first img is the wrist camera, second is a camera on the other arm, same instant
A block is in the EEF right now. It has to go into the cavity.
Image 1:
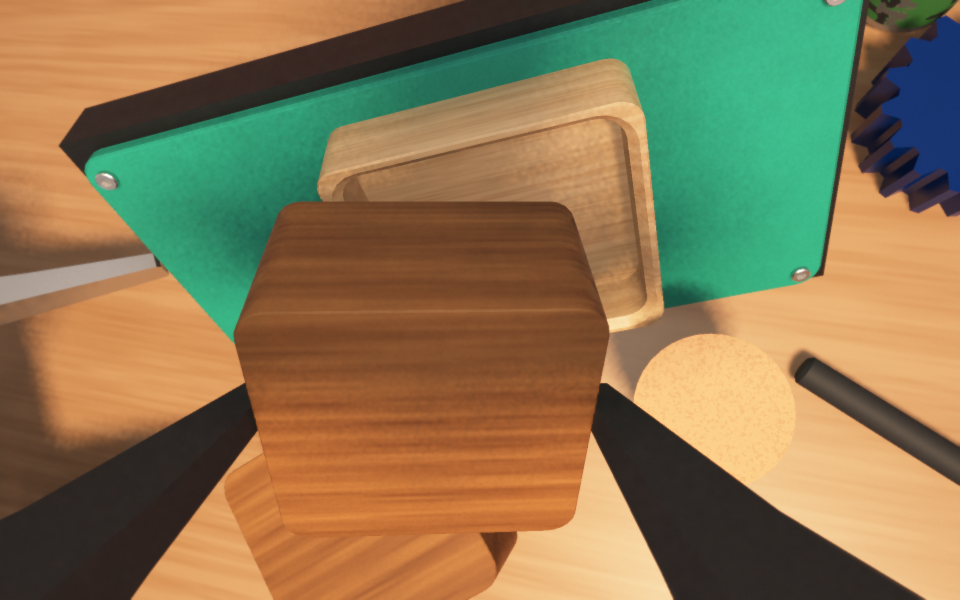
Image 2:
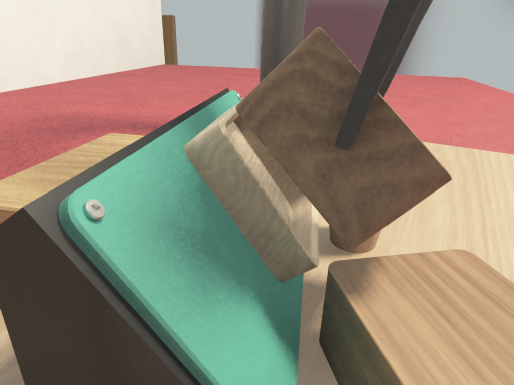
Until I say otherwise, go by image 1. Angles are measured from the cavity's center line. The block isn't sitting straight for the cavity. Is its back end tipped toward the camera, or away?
Toward

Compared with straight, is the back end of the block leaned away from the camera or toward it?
Toward the camera

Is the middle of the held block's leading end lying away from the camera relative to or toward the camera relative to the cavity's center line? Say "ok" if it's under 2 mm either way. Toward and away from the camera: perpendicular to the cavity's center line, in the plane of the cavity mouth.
away

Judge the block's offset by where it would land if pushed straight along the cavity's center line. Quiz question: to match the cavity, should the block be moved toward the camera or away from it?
Toward it

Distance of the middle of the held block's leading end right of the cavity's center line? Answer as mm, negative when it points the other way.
-17.3

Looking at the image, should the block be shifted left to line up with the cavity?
No

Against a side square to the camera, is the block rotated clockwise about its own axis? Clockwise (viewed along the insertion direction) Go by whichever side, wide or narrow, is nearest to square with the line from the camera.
no

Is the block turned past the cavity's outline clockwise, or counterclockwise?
clockwise

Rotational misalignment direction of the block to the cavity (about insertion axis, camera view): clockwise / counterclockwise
clockwise

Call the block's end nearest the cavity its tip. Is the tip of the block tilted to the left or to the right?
The tip is tilted to the left.

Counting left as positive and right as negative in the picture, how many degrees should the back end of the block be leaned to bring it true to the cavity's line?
2°
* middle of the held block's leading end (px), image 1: [429, 319]
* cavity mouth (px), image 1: [508, 259]
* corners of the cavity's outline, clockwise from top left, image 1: [332, 188], [625, 118], [650, 317], [426, 357]
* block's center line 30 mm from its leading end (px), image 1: [428, 423]
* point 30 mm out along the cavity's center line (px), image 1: [514, 368]
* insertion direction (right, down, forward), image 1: [-0.01, -0.75, 0.67]
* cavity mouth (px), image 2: [280, 170]
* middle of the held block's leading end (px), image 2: [305, 170]
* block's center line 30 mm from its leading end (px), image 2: [371, 116]
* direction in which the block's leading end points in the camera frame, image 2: [-0.72, 0.62, 0.30]
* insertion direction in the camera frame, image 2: [-0.82, 0.46, 0.34]
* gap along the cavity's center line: 13.0 mm
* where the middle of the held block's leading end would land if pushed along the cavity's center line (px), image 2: [276, 187]
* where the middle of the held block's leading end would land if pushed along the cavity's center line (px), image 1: [431, 276]

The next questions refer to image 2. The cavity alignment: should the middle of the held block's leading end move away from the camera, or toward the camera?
away

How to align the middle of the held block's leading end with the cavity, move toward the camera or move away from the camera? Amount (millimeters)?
away, 17.4 mm

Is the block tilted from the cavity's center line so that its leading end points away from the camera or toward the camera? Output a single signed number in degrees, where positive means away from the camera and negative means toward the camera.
-2

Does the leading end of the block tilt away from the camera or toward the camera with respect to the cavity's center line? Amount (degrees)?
toward, 2°

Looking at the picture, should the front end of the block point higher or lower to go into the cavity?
higher

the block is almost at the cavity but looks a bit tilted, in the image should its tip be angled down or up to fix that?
its tip should be angled up.
